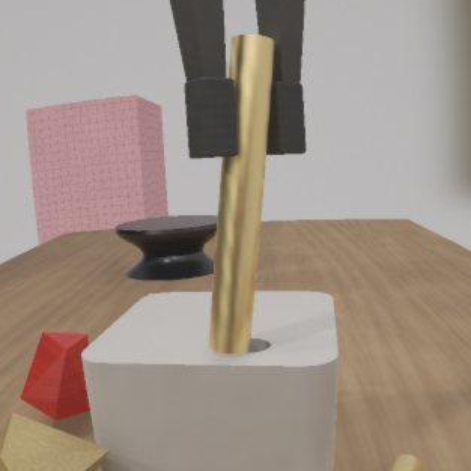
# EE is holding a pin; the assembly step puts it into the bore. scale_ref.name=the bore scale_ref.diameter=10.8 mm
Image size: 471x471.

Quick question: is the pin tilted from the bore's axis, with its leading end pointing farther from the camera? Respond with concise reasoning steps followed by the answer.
If it were straight, the pin would be seen about 70° from end-on
It's seen about 74° from end-on
Its back end leans 74 - 70 = 4° farther from the camera, so its leading end points closer to the camera
Final answer: no

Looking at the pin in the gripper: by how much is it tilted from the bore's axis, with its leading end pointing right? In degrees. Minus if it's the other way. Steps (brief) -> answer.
Leading end at (229, 347)
50 mm back along its center line: (245, 145)
If it were straight, that would be at (218, 144)
The difference has a component of 26.6 px right
At about 4.28 px/mm, that's 26.6 / 4.28 = 6.2 mm
Its back end leans asin(6.2 / 50) = 7° that way, so its leading end points left
Final answer: -7

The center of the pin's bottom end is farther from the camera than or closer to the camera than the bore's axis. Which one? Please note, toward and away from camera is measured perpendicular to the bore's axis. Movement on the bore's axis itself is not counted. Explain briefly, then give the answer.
Leading end at (229, 347), bore at (249, 345)
Gap along the axis ≈ 0.9 mm
Pushed straight in, it lands at (229, 351)
Its miss has a component of 5.0 px closer to the camera
Scale that way ≈ 1.38 px/mm
Offset = 5.0 / 1.38 = 3.6 mm
Final answer: closer

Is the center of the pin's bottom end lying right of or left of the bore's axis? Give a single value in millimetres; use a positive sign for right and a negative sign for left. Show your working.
Leading end at (229, 347), bore at (249, 345)
Gap along the axis ≈ 0.9 mm
Pushed straight in, it lands at (229, 351)
Its miss has a component of 20.9 px left
Scale that way ≈ 3.93 px/mm
Offset = 20.9 / 3.93 = 5.3 mm
Final answer: -5.3

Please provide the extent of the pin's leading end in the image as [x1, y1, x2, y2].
[208, 342, 249, 353]

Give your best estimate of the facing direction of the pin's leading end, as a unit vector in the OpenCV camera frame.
[-0.07, 0.96, 0.26]

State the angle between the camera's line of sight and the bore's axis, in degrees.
70 degrees
